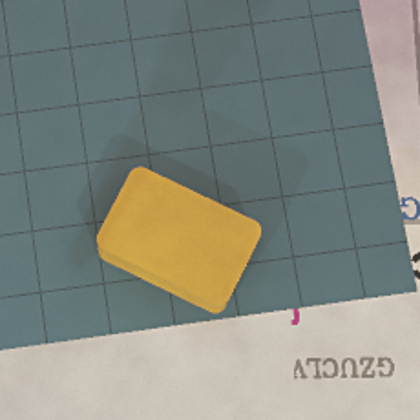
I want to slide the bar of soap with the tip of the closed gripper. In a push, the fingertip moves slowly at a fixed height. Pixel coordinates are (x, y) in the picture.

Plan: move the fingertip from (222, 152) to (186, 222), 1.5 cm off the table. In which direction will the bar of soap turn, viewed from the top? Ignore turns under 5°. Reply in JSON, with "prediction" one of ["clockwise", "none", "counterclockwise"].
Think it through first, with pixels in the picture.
In the picture, it goes mostly down.
The center of mass is at (178, 240).
The push's line passes through the center of mass.
Pushing down, through the center of mass, slides it with almost no turn.
Answer: {"prediction": "none"}
